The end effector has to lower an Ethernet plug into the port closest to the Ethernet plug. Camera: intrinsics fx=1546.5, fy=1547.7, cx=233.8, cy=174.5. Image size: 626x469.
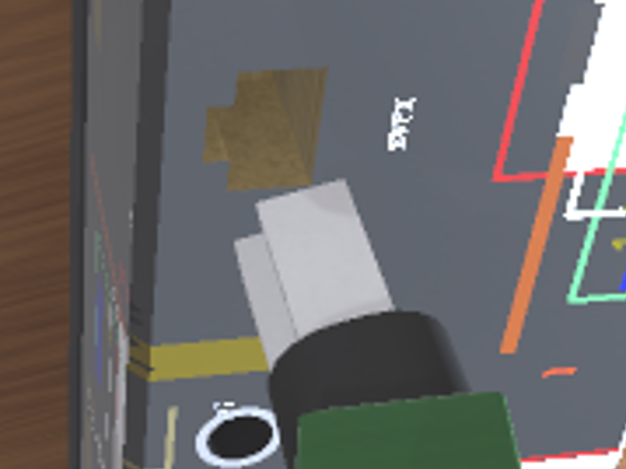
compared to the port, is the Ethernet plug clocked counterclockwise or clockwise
counterclockwise
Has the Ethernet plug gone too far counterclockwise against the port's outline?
Yes
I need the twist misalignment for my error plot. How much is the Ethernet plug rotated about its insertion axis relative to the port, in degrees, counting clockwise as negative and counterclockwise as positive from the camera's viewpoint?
14°
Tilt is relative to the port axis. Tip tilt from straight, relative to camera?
3° toward the camera.
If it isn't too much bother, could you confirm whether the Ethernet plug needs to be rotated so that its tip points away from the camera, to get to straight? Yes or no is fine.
Yes
